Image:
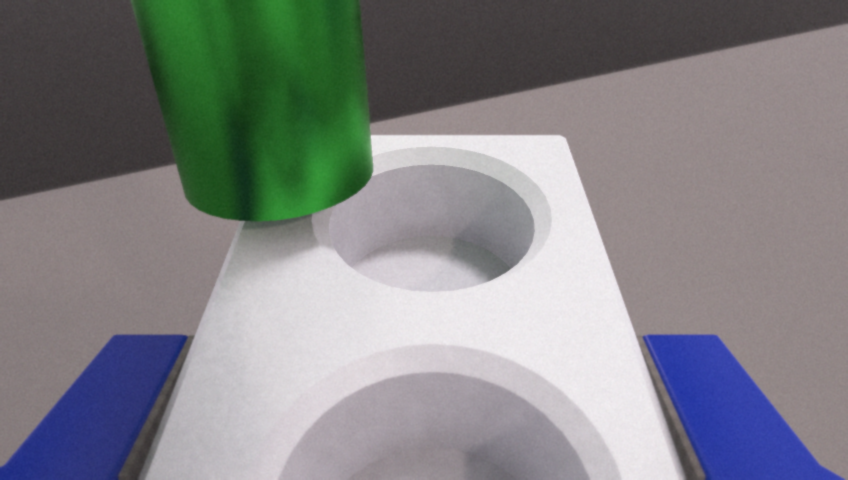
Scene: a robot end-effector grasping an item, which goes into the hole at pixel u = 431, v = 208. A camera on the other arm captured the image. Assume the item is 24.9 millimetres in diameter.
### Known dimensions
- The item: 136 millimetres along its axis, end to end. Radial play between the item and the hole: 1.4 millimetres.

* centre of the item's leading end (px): (280, 173)
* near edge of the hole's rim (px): (449, 278)
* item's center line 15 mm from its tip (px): (261, 61)
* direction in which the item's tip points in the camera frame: [0.03, 0.84, 0.54]
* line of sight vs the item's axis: 64 degrees
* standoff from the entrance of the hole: 3.3 mm
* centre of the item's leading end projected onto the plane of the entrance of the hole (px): (284, 193)
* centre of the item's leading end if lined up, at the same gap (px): (431, 187)
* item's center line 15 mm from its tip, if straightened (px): (261, 67)
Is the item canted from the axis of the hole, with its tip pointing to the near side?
yes
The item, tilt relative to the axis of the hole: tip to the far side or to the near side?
near side
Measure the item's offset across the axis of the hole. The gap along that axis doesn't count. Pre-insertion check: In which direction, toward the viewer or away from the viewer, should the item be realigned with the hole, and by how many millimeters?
Toward the viewer, 6.2 mm
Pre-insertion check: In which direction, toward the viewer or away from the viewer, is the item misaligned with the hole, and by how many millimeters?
Away from the viewer, 6.2 mm
